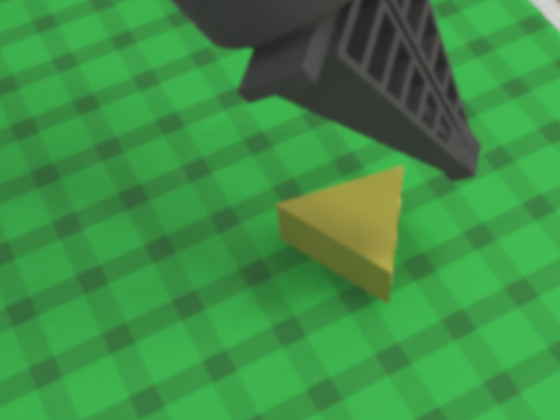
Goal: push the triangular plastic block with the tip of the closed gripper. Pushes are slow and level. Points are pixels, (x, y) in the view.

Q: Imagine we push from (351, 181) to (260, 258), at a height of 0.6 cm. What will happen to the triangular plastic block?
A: It slides, and turns counterclockwise by about 20° (seen from above).
